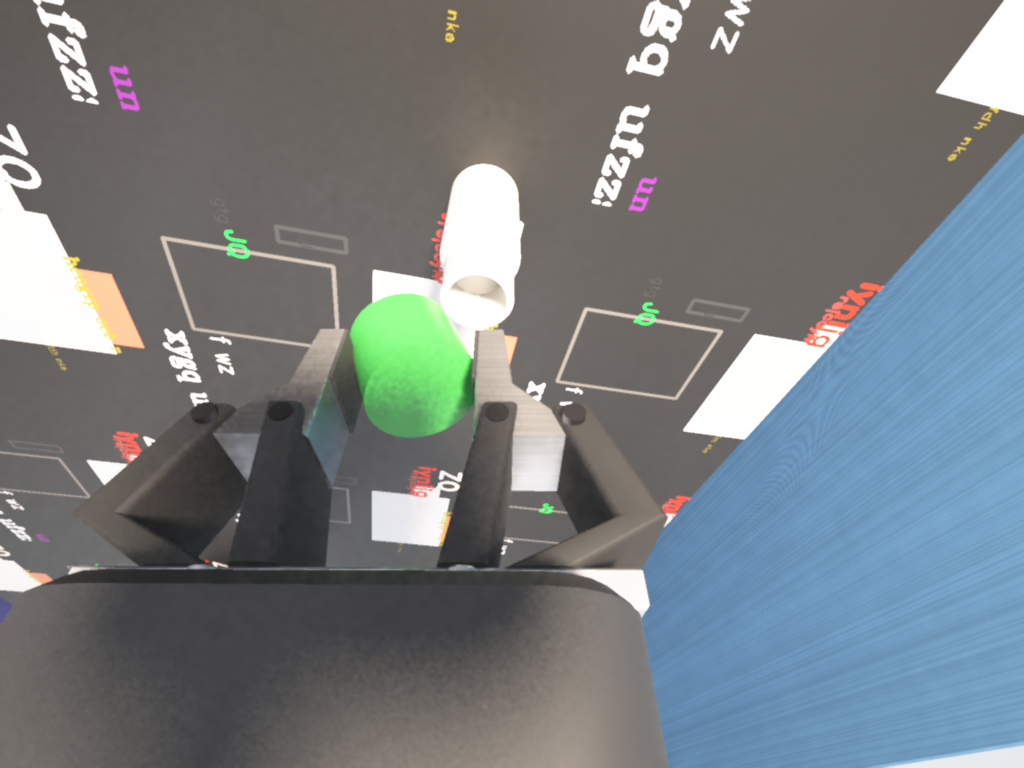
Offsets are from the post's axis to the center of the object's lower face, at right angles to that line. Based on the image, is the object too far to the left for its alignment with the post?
Yes

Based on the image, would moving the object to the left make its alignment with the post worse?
Yes

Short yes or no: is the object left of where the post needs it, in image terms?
Yes

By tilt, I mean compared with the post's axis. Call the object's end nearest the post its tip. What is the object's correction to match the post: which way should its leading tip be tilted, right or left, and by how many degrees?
Right, 20.1 degrees

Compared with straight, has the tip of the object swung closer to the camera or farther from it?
farther

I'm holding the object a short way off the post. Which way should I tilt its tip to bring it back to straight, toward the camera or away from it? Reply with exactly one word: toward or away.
toward
